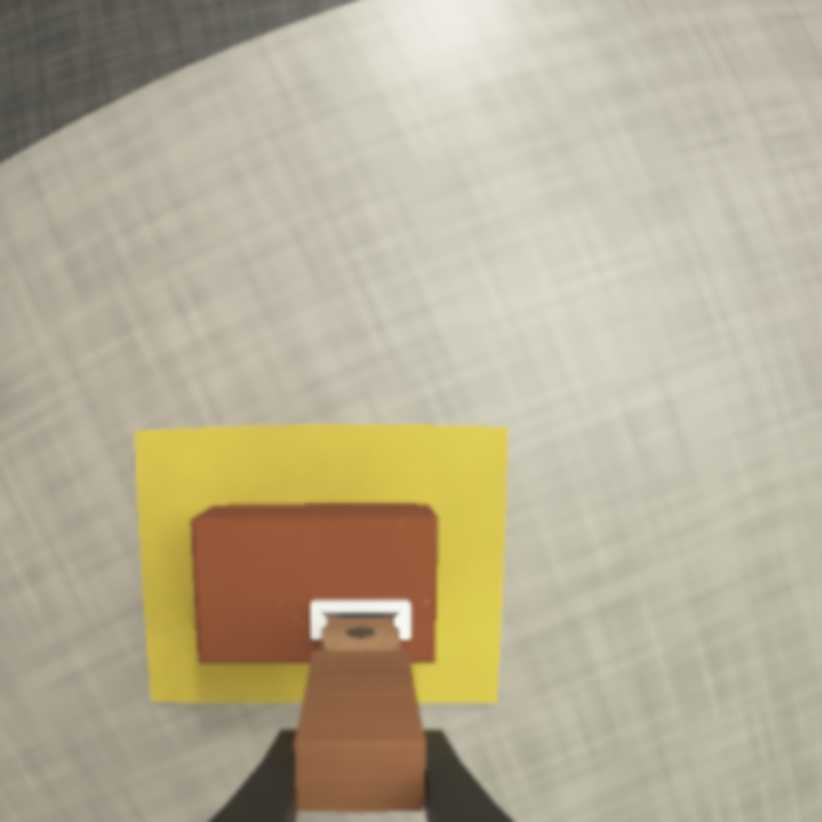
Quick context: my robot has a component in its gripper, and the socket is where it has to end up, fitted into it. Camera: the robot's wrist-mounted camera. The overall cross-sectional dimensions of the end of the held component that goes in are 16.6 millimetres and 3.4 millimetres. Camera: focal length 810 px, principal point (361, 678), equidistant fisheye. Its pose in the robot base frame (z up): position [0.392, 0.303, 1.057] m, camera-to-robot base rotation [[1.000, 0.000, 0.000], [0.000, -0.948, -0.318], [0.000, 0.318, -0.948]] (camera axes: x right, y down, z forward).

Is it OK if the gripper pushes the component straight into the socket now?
Yes. It's lined up and straight, so slide it straight in.
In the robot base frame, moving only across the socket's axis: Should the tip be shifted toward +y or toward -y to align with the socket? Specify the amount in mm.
0.0 mm
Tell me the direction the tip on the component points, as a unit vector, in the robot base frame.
[0.00, 0.00, -1.00]
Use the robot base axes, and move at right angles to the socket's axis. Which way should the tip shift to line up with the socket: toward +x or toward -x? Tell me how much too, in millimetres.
0.0 mm
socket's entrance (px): (360, 621)
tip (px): (360, 623)
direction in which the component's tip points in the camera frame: [0.00, -0.32, 0.95]
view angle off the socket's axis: 14.5°
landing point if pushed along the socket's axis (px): (360, 621)
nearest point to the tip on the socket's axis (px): (360, 623)
